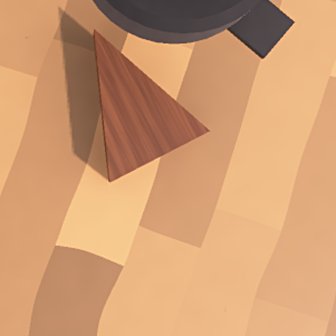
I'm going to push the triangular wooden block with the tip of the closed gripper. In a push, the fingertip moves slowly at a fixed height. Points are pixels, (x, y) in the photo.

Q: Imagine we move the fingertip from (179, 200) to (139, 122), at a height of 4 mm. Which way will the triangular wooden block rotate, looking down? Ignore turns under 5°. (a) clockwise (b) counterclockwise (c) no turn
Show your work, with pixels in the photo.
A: In the photo, it goes mostly up.
The center of mass is at (136, 114).
The push's line passes through the center of mass.
Pushing up, through the center of mass, slides it with almost no turn.
Answer: c
